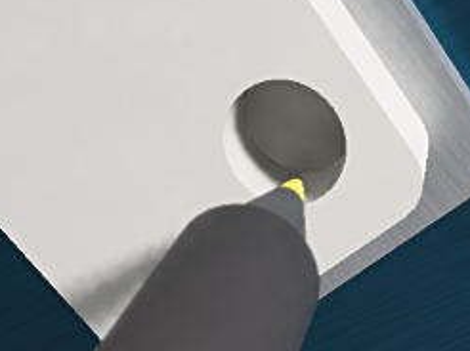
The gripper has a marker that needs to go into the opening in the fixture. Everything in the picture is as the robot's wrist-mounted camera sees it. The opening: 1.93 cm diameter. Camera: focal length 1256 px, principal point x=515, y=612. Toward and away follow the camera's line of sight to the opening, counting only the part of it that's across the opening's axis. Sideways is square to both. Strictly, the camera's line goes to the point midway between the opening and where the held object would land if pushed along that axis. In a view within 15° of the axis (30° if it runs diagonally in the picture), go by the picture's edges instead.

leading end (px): x=296, y=185
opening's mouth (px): x=285, y=144
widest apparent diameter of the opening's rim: 131 px
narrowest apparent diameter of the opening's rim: 118 px
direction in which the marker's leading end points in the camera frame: [0.01, -0.57, 0.82]
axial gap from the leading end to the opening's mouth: 0.90 cm
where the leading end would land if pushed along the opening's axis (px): x=303, y=169
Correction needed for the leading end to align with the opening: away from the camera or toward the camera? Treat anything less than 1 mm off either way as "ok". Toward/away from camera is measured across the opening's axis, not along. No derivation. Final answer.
toward
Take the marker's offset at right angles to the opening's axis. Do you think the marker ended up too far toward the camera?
No
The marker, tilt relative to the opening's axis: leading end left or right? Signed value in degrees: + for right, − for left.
+2
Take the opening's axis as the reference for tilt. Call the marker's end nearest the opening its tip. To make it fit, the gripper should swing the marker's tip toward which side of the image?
Left
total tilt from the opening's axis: 2 degrees
